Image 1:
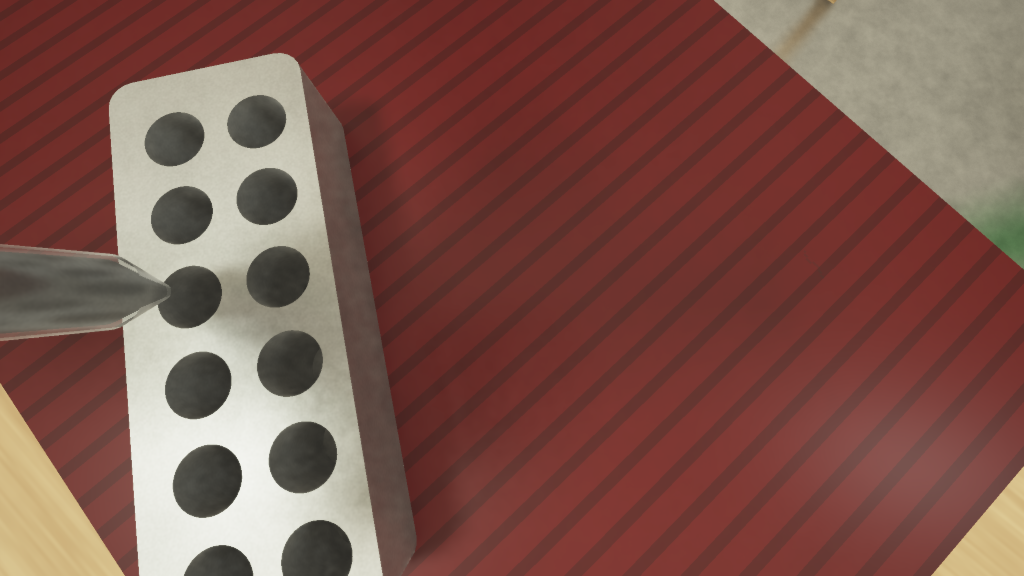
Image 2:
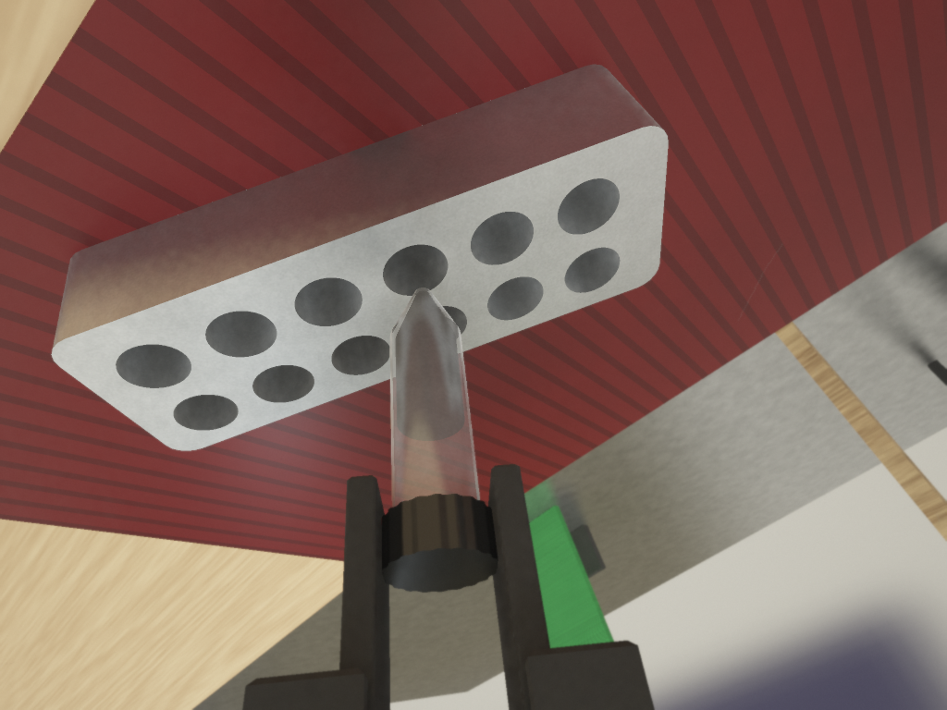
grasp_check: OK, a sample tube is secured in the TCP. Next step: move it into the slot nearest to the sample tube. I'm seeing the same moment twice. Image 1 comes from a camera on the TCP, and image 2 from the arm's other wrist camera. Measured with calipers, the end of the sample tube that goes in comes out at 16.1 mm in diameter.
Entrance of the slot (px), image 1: (189, 296)
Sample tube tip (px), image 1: (163, 291)
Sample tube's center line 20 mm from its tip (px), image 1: (77, 292)
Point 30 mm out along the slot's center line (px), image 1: (73, 270)
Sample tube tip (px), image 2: (422, 293)
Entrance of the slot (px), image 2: (415, 271)
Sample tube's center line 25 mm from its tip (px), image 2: (427, 374)
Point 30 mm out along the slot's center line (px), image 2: (446, 360)
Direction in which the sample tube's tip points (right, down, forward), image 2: [-0.10, -0.77, 0.64]
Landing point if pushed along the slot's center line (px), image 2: (414, 270)
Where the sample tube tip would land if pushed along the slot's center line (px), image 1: (189, 297)
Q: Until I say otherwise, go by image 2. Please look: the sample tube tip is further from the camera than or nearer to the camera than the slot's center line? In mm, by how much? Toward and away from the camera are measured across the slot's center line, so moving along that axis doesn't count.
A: 0.2 mm nearer
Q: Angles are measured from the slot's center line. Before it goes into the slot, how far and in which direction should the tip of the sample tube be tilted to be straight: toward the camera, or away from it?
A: 3° toward the camera
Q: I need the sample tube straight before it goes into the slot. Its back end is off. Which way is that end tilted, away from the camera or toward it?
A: Toward the camera.
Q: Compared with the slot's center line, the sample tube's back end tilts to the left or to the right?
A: Left
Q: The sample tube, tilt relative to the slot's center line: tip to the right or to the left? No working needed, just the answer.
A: Right
